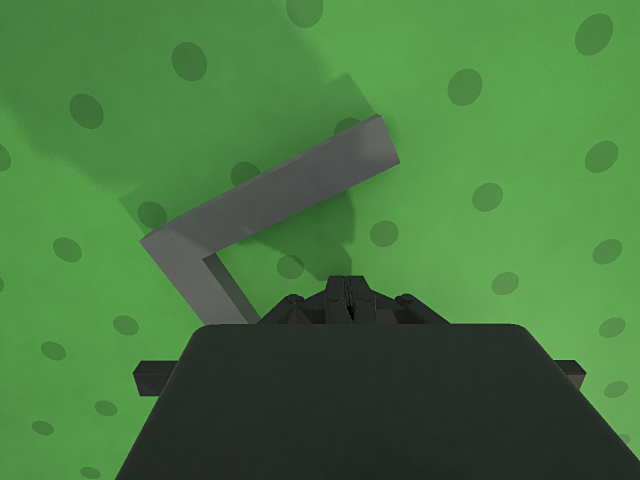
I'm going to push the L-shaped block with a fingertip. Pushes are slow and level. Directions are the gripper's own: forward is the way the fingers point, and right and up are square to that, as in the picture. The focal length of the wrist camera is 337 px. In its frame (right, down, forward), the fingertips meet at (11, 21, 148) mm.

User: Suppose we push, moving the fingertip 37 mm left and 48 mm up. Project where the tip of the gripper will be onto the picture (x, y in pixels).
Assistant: (251, 179)

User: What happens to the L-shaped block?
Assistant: It slides, and turns counterclockwise by about 20° (seen from above).
